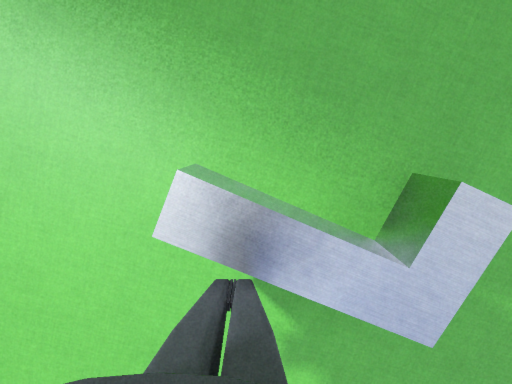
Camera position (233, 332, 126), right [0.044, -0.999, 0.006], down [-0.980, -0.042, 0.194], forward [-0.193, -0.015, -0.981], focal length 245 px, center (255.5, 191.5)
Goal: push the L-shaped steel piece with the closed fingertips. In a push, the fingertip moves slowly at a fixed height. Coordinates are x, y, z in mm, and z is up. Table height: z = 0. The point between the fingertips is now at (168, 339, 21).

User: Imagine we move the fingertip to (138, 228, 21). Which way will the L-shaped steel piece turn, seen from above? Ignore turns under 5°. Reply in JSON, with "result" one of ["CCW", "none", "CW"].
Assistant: {"result": "none"}
